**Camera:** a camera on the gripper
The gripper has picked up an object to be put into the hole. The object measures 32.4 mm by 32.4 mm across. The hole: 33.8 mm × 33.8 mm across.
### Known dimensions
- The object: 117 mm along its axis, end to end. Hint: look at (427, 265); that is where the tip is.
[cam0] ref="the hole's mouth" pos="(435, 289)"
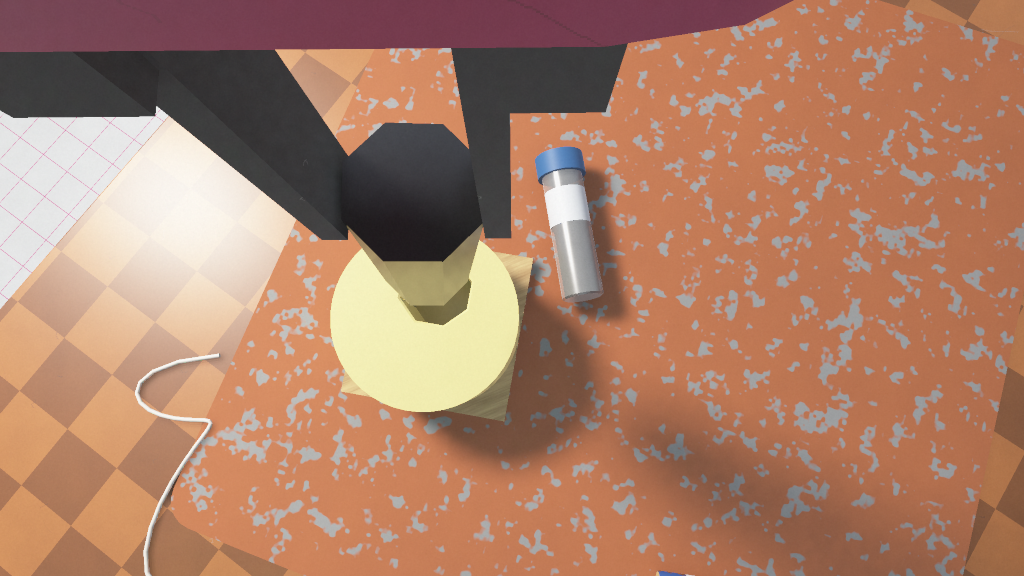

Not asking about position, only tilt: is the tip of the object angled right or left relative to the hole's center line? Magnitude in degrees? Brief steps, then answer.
Tip at (427, 265)
50 mm back along its center line: (423, 243)
If it were straight, that would be at (405, 240)
The difference has a component of 18.0 px right
At about 3.04 px/mm, that's 18.0 / 3.04 = 5.9 mm
Its rear end leans asin(5.9 / 50) = 7° that way, so its tip points left
Answer: 7° left

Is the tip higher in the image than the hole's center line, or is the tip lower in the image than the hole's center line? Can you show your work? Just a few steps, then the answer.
Tip at (427, 265), hole at (435, 289)
Gap along the axis ≈ 64.0 mm
Pushed straight in, it lands at (445, 286)
Its miss has a component of 2.9 px up in the image
Scale that way ≈ 1.99 px/mm
Offset = 2.9 / 1.99 = 1.5 mm
Answer: higher

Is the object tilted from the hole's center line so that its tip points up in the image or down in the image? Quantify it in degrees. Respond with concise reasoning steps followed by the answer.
Tip at (427, 265)
50 mm back along its center line: (423, 243)
If it were straight, that would be at (405, 240)
The difference has a component of 3.1 px down in the image
At about 2.99 px/mm, that's 3.1 / 2.99 = 1.0 mm
Its rear end leans asin(1.0 / 50) = 1° that way, so its tip points up in the image
Answer: 1° up

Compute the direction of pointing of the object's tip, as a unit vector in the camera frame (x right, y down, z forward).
[-0.10, 0.11, 0.99]
